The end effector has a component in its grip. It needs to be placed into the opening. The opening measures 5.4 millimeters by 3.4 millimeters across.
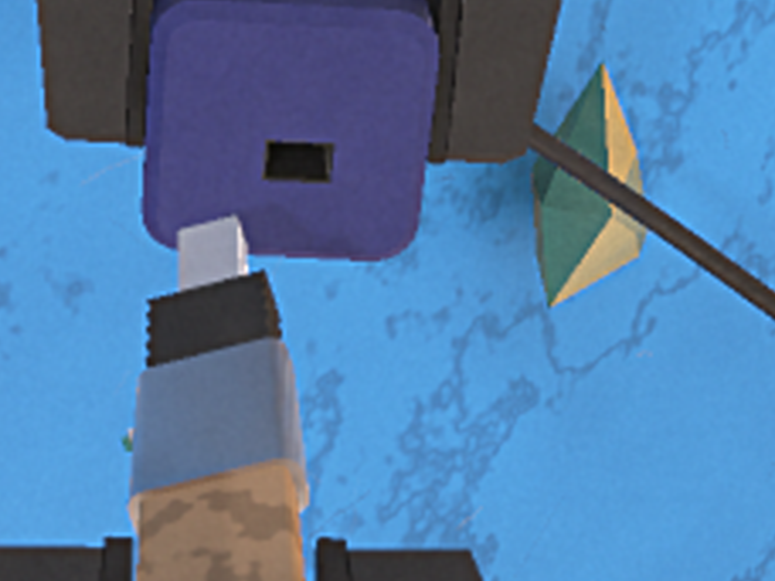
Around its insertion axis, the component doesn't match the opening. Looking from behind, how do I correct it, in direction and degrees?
Clockwise by 19.9°

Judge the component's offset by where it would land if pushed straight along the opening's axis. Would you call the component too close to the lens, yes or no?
No

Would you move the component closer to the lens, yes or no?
Yes

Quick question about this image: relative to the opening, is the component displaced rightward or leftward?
It's displaced leftward.

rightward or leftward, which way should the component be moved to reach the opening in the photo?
rightward
